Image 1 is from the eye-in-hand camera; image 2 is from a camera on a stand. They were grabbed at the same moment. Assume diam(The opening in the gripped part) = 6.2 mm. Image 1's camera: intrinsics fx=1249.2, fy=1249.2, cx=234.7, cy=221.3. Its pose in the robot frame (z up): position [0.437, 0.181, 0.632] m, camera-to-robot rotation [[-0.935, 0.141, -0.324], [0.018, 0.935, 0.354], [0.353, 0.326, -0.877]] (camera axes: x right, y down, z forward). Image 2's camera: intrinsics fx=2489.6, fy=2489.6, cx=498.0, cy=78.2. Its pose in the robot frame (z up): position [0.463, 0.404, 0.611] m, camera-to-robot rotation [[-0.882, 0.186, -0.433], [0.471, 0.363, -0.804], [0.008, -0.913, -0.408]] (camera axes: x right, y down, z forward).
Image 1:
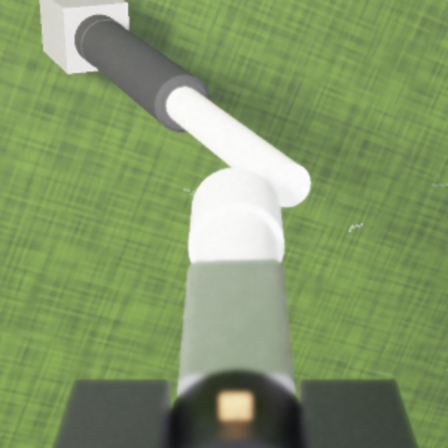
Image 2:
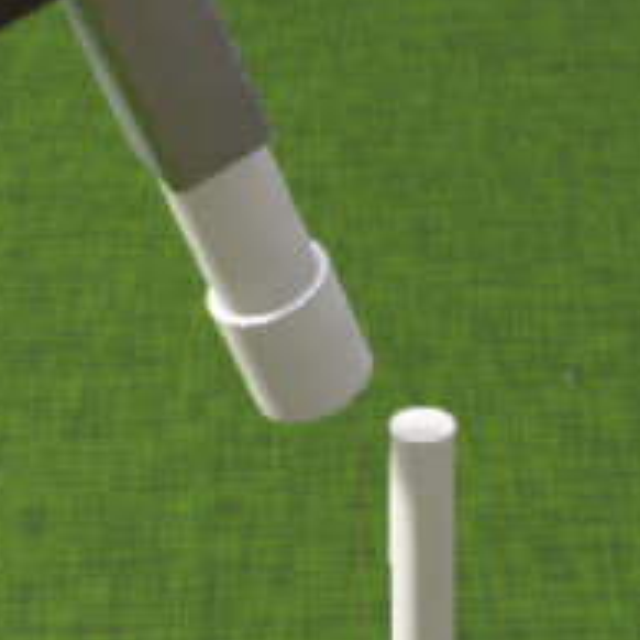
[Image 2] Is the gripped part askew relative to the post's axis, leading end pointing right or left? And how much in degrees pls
18.1 degrees right

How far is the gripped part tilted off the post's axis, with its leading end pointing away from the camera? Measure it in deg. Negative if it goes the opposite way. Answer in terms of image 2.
10.2

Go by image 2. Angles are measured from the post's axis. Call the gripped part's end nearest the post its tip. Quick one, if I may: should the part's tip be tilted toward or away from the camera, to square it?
Toward

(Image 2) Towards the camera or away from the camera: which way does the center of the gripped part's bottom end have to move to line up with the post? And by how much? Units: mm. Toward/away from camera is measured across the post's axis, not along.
4 mm away

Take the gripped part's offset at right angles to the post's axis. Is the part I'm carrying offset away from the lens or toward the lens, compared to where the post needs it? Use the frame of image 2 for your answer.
It's offset toward the lens.

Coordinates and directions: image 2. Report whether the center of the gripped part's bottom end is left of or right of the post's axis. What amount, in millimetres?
9 mm left

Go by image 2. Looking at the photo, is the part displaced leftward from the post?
Yes
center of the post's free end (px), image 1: (289, 185)
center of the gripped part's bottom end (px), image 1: (236, 208)
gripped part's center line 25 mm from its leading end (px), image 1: (236, 297)
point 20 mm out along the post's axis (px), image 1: (358, 238)
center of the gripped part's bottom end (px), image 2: (315, 381)
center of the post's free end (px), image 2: (422, 425)
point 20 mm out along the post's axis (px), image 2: (420, 226)
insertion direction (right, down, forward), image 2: [-0.01, 0.91, 0.41]
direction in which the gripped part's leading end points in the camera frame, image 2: [0.29, 0.78, 0.55]
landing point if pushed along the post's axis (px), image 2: (317, 449)
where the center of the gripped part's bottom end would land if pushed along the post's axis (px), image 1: (216, 191)
